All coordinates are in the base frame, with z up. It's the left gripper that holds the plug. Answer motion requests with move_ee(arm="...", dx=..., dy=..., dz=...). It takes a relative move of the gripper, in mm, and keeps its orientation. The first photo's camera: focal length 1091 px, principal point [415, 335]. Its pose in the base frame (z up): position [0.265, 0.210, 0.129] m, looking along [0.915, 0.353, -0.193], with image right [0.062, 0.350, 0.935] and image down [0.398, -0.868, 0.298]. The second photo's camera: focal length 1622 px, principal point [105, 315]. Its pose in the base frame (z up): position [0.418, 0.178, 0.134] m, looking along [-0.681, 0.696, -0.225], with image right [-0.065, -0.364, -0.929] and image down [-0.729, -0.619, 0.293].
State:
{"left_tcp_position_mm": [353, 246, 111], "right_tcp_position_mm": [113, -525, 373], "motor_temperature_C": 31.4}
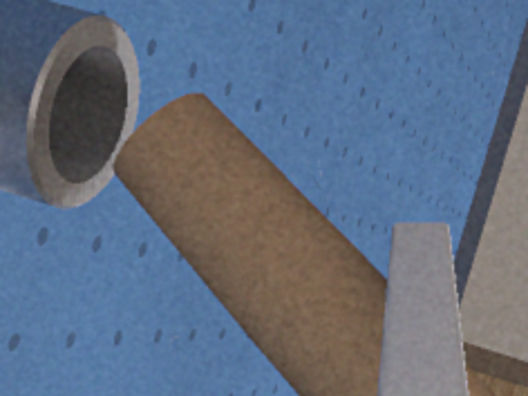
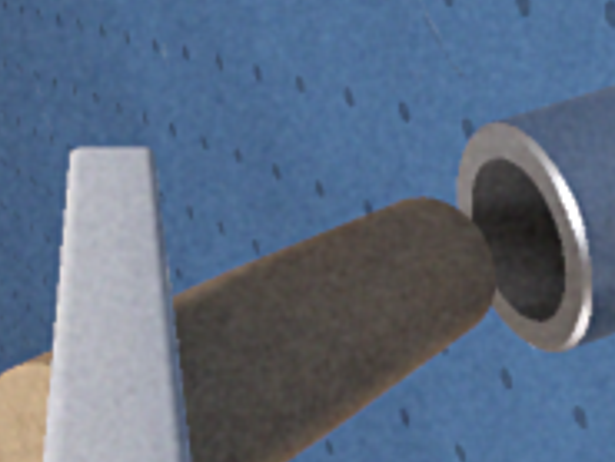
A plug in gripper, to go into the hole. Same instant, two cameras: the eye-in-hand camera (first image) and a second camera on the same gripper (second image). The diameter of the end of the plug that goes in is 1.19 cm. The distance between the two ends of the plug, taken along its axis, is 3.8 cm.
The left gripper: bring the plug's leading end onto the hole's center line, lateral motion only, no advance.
move_ee(arm="left", dx=0, dy=0, dz=0)
